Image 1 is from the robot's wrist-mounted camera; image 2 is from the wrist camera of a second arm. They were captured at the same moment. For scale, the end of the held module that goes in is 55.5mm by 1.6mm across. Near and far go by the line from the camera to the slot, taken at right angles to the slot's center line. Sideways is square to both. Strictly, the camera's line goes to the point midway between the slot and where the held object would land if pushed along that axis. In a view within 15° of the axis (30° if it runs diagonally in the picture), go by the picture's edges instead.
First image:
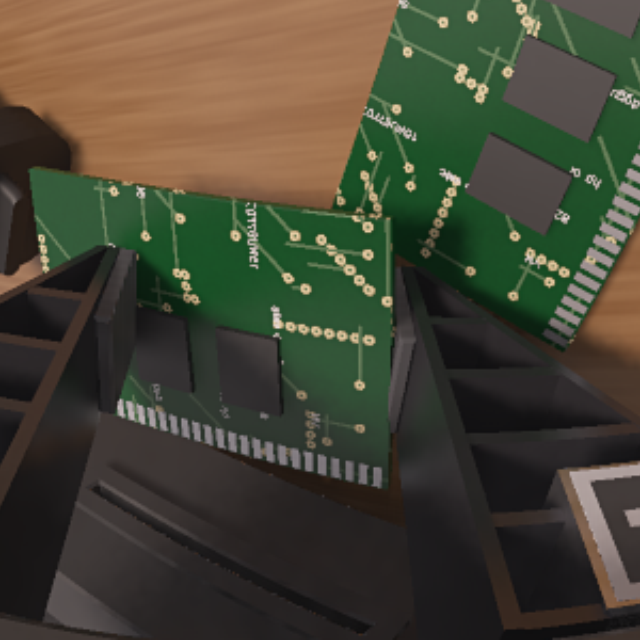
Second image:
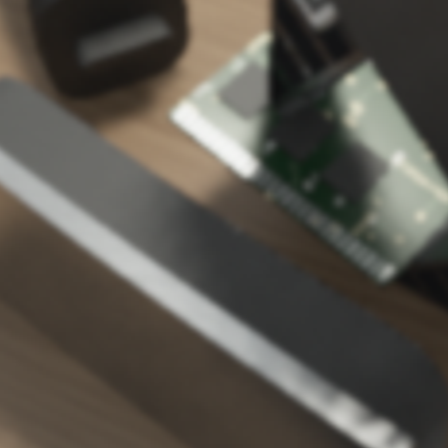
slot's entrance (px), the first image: (213, 553)
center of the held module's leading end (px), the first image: (211, 443)
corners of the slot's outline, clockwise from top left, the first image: (90, 487), (99, 482), (369, 622), (361, 632)
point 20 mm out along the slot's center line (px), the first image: (202, 461)
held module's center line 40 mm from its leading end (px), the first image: (188, 198)
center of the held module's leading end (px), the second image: (272, 200)
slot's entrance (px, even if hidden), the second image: (211, 257)
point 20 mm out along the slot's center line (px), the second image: (280, 191)
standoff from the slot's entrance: 19.9 mm
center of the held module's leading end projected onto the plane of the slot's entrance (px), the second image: (204, 265)
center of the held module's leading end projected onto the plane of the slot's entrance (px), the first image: (221, 534)

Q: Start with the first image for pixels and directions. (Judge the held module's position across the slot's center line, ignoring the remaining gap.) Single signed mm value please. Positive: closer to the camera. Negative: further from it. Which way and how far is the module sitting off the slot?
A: -4.6

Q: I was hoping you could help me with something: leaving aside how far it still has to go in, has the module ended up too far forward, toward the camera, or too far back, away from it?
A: back

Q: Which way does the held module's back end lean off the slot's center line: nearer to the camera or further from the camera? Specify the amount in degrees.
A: 0°

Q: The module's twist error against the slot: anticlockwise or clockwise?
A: The twist error is anticlockwise.

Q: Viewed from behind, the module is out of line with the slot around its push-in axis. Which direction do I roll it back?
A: Clockwise

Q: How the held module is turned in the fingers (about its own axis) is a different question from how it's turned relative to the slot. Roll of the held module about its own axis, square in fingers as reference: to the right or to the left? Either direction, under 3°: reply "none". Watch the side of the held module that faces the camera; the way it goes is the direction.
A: left

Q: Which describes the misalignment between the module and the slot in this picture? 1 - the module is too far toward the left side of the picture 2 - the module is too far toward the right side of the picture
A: 2
